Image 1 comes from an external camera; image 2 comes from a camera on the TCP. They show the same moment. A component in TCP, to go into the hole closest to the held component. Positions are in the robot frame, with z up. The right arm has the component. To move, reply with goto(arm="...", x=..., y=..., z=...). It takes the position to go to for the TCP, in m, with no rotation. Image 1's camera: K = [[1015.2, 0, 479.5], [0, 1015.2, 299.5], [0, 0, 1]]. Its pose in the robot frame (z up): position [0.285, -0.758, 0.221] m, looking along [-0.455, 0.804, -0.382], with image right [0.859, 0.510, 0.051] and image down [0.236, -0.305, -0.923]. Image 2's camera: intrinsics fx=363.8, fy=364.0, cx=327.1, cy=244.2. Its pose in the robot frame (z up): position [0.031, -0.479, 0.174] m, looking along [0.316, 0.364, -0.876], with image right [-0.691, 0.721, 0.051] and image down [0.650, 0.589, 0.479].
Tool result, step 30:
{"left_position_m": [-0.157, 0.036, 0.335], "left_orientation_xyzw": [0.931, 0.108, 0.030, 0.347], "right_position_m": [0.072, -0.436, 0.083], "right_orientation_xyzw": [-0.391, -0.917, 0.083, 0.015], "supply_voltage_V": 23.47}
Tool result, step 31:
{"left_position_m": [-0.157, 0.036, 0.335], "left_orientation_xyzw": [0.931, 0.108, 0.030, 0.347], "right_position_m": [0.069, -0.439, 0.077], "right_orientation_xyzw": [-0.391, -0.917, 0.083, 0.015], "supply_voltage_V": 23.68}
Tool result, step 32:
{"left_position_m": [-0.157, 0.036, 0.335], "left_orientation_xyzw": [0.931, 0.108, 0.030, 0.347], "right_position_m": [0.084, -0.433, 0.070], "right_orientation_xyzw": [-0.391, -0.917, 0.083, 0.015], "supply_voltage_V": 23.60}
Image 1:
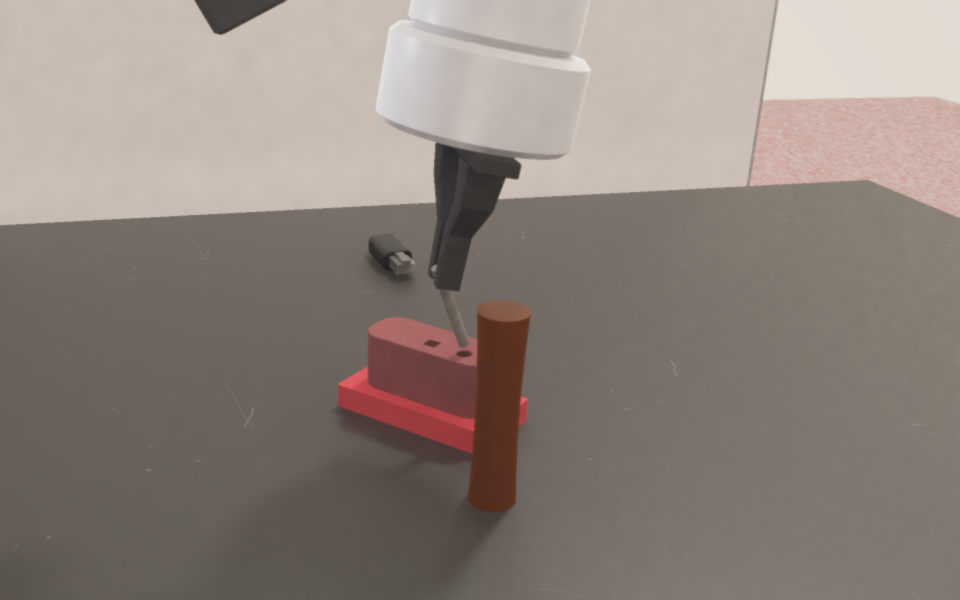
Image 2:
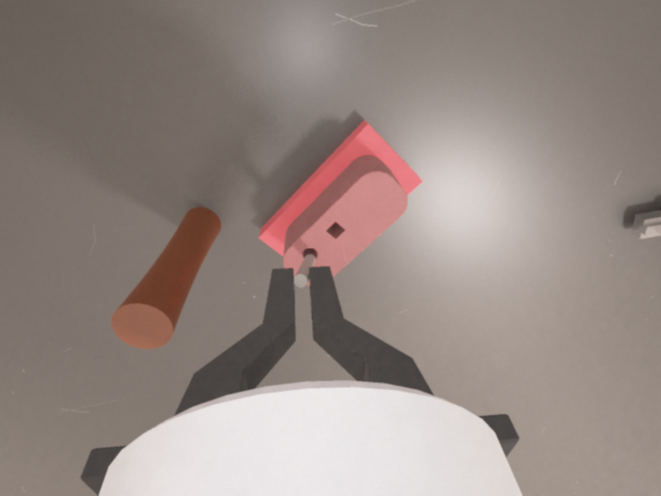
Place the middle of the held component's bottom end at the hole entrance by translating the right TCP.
goto(arm="right", x=0.084, y=-0.433, z=0.066)

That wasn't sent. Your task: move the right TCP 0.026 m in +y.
goto(arm="right", x=0.084, y=-0.407, z=0.070)
